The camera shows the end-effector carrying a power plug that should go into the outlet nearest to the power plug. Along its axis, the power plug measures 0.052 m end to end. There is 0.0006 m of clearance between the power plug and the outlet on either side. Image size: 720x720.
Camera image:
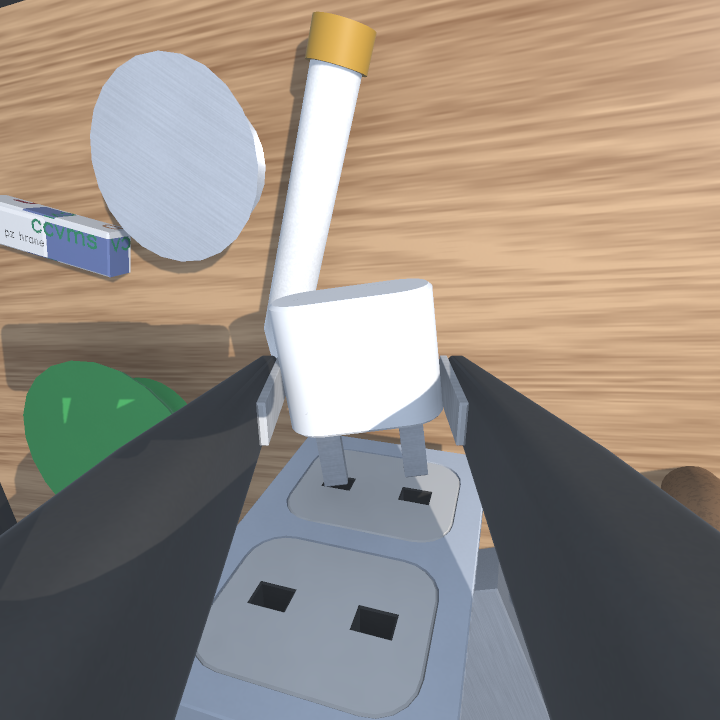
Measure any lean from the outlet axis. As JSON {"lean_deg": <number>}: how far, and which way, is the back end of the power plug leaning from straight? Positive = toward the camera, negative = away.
{"lean_deg": -2}

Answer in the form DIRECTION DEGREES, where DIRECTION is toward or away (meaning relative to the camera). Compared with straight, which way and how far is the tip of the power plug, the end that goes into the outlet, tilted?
toward 2

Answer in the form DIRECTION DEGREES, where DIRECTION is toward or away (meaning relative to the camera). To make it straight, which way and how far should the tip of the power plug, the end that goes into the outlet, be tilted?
away 2

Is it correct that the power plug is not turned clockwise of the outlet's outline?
Yes

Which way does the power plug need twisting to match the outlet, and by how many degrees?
Clockwise, 17°

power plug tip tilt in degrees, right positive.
8
